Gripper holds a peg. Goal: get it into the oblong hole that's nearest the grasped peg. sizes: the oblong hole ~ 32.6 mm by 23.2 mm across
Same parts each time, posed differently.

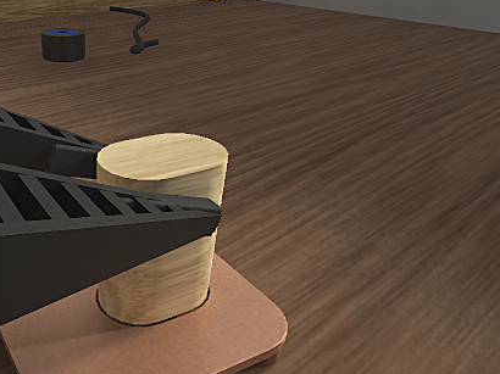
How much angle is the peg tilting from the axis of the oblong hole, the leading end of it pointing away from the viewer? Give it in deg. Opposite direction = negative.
0.0
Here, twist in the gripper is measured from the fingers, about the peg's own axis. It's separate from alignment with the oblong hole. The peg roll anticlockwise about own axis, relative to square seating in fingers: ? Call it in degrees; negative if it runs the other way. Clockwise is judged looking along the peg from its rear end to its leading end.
0.0
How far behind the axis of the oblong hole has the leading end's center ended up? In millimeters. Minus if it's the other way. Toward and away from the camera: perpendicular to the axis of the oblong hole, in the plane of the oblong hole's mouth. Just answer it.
0.0
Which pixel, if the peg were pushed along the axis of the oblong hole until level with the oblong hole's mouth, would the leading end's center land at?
[153, 291]
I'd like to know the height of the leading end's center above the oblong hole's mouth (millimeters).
0.1

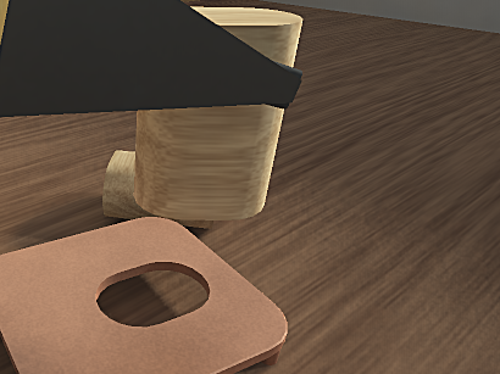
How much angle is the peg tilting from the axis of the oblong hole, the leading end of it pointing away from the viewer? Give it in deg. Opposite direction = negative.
0.0
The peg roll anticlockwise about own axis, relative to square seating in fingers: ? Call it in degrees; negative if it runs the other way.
-28.0
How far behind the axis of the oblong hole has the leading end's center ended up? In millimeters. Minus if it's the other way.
1.9
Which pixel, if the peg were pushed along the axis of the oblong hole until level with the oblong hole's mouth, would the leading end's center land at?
[186, 290]
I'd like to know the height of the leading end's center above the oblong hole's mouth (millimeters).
29.7

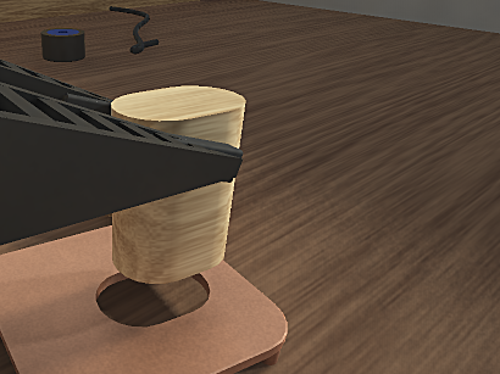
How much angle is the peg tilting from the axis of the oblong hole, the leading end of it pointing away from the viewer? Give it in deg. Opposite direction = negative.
-1.5
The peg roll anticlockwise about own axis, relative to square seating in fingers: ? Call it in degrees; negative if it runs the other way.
0.0
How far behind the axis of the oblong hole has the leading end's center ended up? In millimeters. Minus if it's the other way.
2.5
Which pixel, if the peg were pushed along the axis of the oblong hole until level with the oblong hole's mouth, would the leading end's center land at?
[165, 286]
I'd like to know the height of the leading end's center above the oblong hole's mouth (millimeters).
11.5

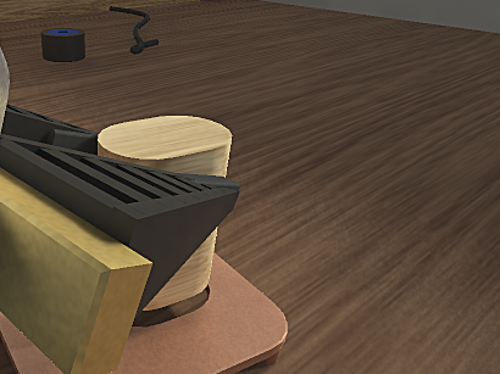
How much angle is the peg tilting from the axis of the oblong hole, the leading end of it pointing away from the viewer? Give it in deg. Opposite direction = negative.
0.0
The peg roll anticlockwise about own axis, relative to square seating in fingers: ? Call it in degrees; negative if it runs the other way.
-15.4
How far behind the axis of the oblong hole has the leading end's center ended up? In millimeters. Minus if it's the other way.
0.0
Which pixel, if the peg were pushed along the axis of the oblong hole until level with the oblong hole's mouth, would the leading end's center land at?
[153, 291]
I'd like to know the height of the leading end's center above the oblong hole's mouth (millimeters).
4.8

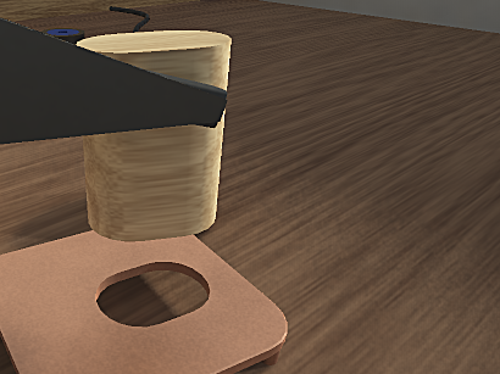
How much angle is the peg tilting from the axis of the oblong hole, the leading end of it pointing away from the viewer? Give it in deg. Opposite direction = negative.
-1.5
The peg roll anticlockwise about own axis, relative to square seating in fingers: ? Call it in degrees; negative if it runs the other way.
-18.1
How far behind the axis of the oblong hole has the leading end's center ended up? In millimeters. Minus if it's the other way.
-1.1
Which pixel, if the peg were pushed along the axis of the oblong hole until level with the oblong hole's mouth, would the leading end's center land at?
[146, 293]
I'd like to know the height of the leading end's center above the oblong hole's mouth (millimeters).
25.0

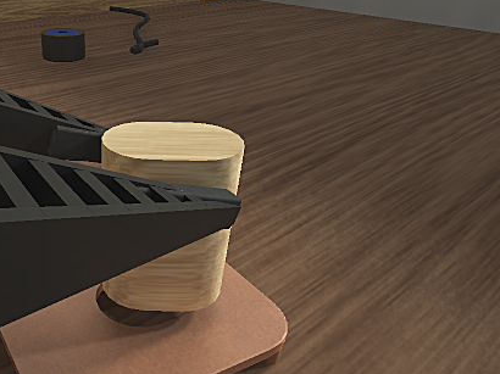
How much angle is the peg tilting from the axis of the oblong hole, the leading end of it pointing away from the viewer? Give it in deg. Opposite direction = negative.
0.0
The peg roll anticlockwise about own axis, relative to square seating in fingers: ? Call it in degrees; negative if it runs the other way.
-29.3
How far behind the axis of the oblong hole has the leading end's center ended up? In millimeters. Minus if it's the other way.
-1.6
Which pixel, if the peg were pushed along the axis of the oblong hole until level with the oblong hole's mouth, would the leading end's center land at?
[159, 295]
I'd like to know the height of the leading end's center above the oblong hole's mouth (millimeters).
4.5

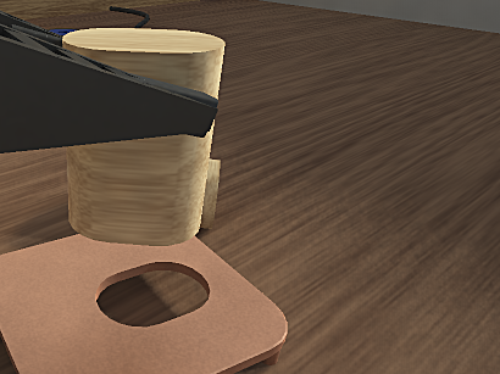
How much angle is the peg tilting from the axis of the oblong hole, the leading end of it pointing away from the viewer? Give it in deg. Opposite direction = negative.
-0.1
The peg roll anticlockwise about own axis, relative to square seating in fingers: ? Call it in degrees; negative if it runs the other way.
-31.9
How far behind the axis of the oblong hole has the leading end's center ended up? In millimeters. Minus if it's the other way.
-4.6
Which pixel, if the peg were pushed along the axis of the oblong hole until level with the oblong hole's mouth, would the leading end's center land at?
[130, 300]
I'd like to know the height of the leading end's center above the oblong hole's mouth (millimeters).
26.0

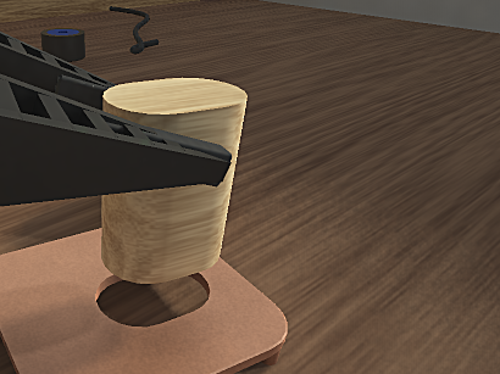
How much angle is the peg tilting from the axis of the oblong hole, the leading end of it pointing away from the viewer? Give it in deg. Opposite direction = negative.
-0.2
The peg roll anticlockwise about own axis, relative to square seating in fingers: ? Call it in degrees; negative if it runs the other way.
8.0
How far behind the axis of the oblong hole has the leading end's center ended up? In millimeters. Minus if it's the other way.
-1.7
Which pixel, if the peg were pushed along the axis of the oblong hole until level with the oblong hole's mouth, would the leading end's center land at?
[157, 295]
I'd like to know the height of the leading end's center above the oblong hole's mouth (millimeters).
14.6
